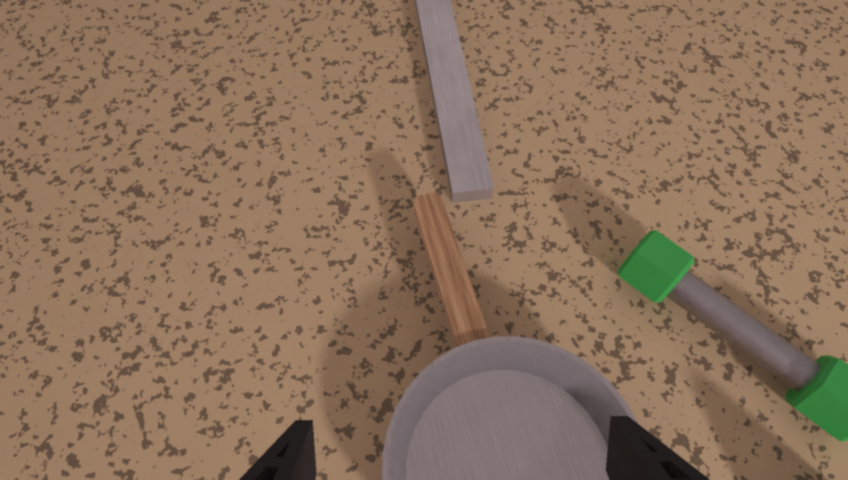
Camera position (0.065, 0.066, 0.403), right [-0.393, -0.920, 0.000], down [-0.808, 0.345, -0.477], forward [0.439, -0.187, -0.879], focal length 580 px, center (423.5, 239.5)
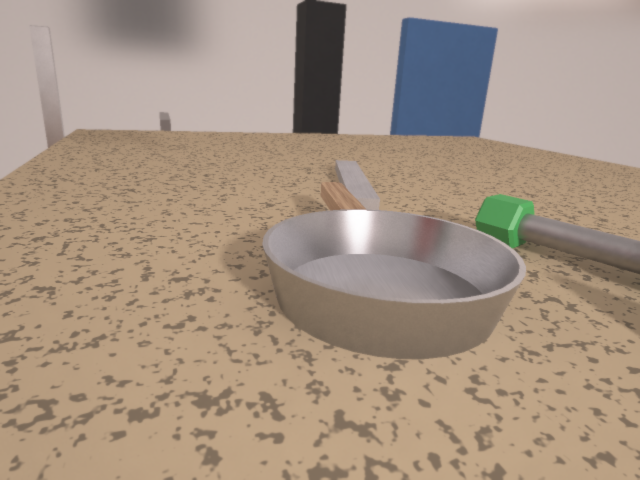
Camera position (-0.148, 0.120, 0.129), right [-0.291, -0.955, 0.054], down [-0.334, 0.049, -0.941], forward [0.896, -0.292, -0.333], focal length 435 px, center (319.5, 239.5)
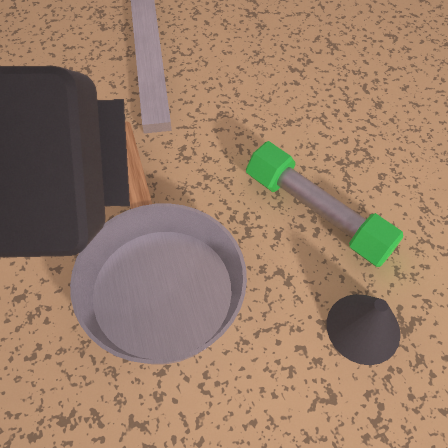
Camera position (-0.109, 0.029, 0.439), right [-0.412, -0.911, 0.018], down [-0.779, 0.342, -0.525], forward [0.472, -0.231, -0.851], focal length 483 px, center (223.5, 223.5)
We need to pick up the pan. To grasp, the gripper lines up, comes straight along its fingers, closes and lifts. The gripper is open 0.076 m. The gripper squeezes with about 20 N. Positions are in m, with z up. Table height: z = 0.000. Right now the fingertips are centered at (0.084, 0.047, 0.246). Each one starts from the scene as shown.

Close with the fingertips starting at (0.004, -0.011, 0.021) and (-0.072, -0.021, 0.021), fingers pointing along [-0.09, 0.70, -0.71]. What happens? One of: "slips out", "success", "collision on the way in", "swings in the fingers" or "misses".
collision on the way in

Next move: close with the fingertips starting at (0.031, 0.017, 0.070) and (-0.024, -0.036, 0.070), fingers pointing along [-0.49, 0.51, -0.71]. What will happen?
The fingers miss it, and close on air.

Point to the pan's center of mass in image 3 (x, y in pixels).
(159, 279)

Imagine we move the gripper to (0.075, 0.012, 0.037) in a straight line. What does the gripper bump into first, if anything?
Nothing
